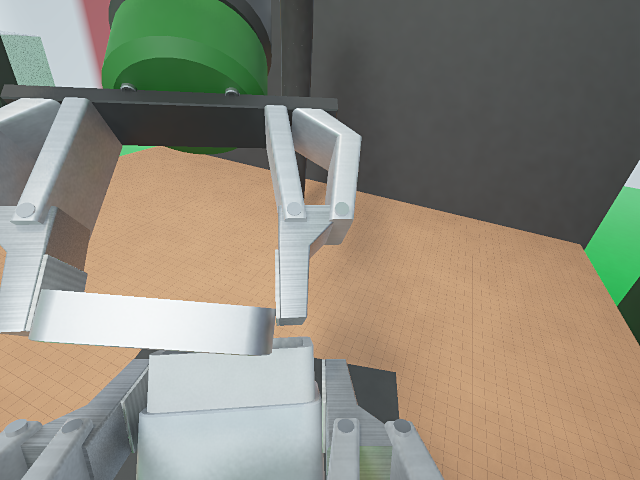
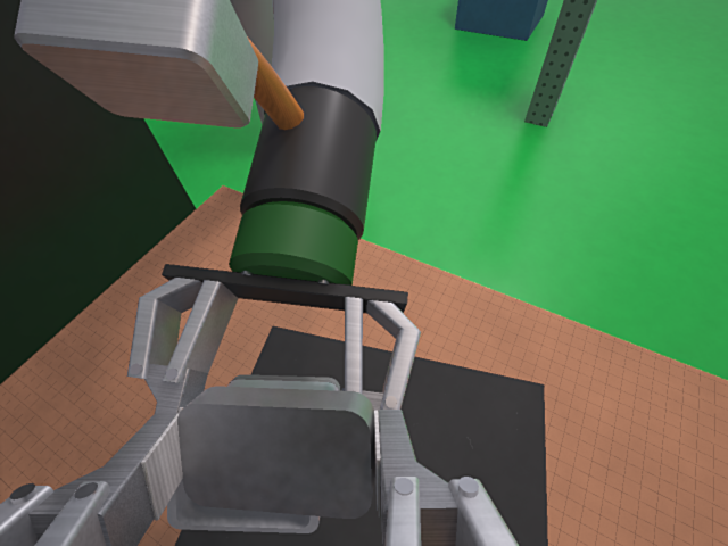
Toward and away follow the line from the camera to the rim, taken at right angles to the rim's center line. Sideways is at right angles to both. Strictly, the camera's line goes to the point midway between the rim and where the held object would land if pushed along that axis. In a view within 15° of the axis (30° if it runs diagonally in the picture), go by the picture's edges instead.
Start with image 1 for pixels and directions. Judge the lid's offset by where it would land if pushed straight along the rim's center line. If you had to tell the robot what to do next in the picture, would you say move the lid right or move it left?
I'd say move it right.

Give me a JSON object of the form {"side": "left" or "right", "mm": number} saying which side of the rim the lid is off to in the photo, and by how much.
{"side": "left", "mm": 21.8}

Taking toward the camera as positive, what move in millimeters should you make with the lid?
-19.9 mm

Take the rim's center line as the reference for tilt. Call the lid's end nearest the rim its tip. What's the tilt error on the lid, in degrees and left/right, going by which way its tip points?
8° left
